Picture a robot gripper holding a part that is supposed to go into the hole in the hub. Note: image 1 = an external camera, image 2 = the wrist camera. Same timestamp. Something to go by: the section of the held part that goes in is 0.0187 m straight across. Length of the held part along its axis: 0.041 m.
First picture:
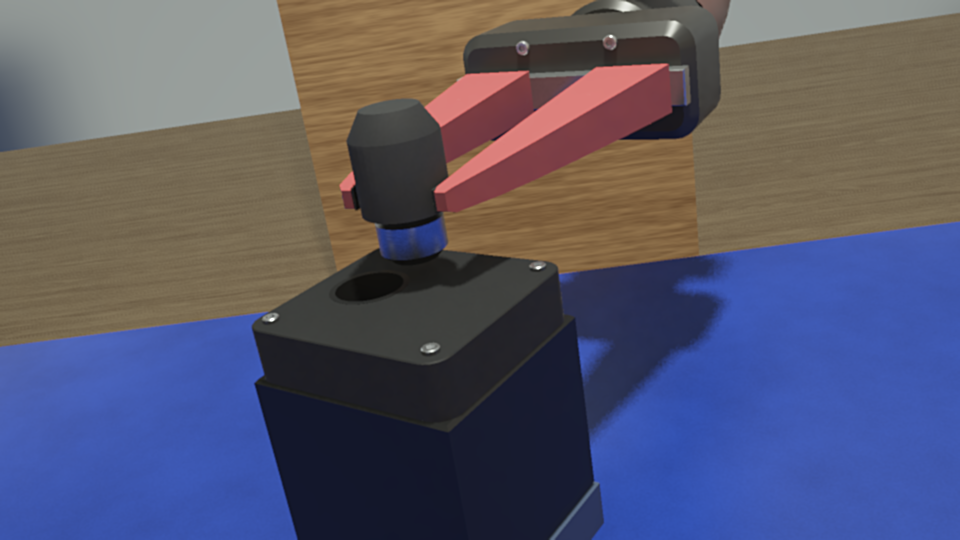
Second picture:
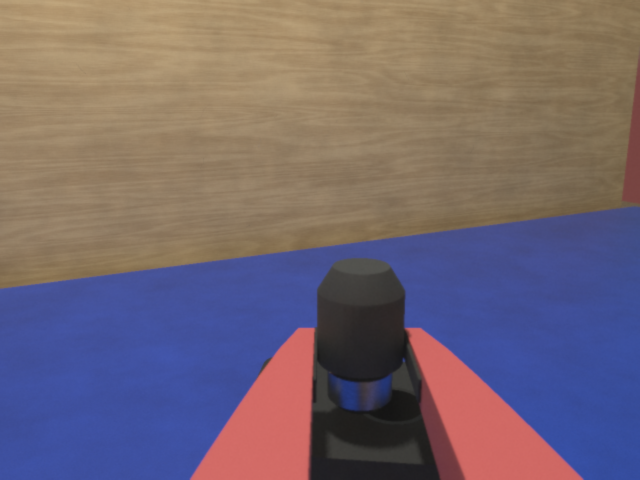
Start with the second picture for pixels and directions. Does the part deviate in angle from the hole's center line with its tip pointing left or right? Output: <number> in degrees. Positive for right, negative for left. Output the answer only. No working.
0.0
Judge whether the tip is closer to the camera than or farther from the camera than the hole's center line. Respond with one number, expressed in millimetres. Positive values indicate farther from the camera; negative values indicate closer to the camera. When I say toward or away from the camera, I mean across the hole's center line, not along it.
-10.0
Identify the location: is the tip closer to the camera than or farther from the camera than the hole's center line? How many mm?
closer, 10.0 mm
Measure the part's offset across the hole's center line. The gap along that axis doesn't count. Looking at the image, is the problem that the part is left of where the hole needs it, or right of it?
It's left of it.
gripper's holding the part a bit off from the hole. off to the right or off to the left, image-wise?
to the left
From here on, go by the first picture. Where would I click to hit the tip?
[416, 256]
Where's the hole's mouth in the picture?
[369, 286]
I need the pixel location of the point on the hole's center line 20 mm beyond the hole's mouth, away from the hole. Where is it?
[354, 218]
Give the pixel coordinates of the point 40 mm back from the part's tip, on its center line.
[389, 112]
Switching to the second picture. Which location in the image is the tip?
[359, 402]
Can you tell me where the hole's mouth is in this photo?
[392, 404]
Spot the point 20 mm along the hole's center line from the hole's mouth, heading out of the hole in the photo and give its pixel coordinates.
[394, 344]
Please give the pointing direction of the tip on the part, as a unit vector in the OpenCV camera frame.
[0.00, 0.98, 0.22]
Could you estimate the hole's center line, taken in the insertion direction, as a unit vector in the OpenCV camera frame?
[0.00, 0.98, 0.22]
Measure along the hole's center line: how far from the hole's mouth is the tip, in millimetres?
6.0 mm
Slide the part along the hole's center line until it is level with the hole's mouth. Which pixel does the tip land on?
[359, 420]
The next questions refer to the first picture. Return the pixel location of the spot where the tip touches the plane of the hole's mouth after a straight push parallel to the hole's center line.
[420, 275]
